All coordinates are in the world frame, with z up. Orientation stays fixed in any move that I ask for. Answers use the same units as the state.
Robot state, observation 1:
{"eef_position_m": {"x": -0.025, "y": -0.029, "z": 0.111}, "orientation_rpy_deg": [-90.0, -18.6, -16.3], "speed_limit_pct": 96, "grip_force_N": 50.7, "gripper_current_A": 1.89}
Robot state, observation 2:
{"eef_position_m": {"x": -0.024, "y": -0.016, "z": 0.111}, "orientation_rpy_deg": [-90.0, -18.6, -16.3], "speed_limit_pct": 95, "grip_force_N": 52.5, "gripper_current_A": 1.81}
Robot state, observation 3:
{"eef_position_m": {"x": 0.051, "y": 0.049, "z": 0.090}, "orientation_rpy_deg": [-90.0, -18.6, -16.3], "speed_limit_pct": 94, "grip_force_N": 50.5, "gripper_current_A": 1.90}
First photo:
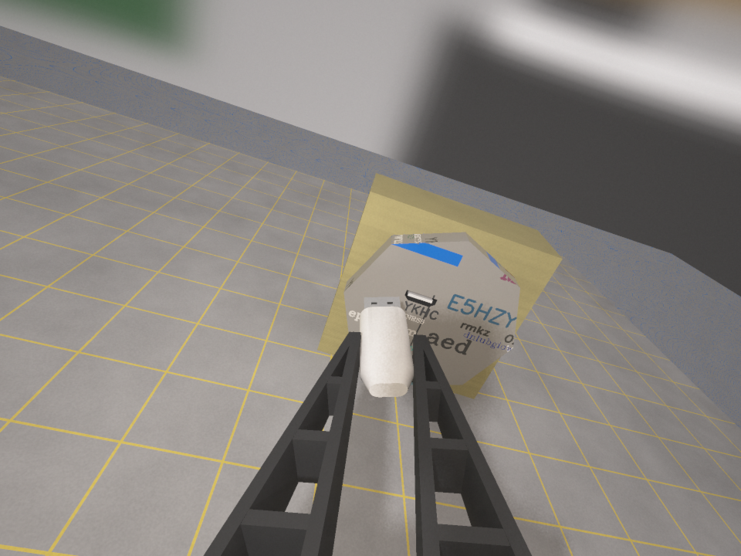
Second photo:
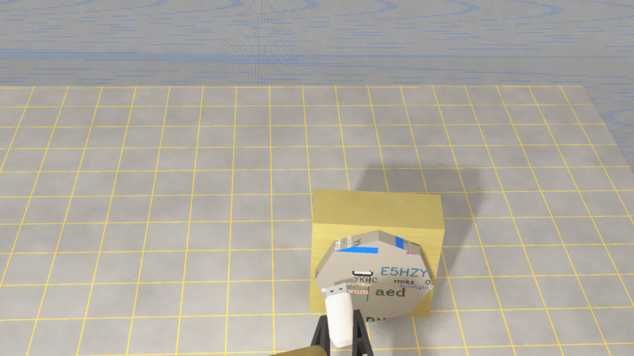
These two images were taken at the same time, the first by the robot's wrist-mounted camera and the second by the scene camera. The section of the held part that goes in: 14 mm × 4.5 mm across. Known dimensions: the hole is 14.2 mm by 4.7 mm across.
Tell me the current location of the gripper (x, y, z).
{"x": 0.051, "y": 0.049, "z": 0.090}
